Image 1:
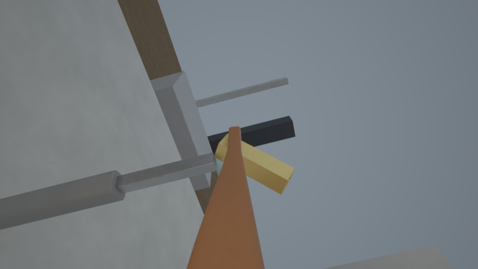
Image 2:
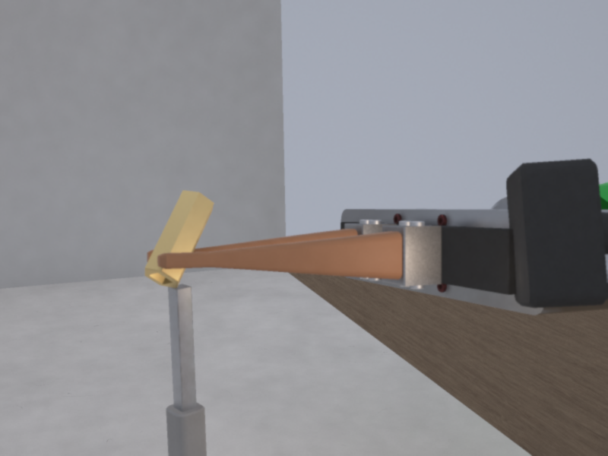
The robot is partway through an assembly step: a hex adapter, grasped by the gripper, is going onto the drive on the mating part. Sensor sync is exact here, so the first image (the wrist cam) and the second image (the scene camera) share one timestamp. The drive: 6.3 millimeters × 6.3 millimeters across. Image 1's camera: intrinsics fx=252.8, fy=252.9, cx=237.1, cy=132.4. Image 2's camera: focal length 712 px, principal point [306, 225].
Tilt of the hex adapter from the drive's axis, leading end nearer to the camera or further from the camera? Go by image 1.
Further
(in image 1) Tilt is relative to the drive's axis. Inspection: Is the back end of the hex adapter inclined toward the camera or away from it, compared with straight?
The back end is inclined 17° toward the camera.
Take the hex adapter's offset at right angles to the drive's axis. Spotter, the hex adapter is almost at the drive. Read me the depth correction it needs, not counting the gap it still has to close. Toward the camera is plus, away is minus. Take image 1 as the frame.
+5 mm
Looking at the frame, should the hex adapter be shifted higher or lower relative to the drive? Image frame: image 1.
Lower
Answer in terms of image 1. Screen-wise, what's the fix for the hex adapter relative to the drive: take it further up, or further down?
Take it further down on the screen.
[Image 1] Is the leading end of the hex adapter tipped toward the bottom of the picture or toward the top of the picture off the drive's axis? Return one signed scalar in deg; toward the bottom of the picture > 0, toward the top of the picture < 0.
-40
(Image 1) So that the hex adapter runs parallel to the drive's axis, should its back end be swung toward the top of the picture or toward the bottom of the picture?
Up
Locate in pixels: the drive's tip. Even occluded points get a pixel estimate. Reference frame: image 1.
[215, 161]
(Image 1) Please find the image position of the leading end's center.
[222, 146]
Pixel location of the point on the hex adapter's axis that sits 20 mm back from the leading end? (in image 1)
[259, 166]
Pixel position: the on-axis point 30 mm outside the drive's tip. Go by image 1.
[279, 145]
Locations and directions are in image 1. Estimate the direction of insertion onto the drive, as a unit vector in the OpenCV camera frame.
[-0.97, 0.24, 0.06]
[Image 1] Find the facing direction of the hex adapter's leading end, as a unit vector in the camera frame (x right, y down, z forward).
[-0.85, -0.43, 0.31]
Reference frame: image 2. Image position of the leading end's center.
[160, 278]
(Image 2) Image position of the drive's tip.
[179, 286]
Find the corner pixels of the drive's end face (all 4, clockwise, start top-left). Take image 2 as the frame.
[167, 286], [182, 283], [191, 286], [176, 290]
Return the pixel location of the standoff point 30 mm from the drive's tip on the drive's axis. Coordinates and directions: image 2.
[175, 204]
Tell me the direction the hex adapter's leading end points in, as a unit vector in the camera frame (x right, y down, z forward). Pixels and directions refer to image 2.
[-0.31, 0.83, -0.46]
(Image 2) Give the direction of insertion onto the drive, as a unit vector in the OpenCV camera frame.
[0.02, 0.99, 0.17]
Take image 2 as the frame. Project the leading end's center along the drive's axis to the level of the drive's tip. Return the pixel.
[161, 290]
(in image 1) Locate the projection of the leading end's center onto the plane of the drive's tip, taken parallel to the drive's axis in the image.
[213, 148]
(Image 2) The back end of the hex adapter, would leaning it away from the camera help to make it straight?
No
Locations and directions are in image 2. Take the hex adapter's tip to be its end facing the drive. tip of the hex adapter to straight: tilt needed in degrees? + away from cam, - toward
+35°
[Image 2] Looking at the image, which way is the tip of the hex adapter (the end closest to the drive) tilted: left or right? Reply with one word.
left
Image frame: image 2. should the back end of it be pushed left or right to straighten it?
left
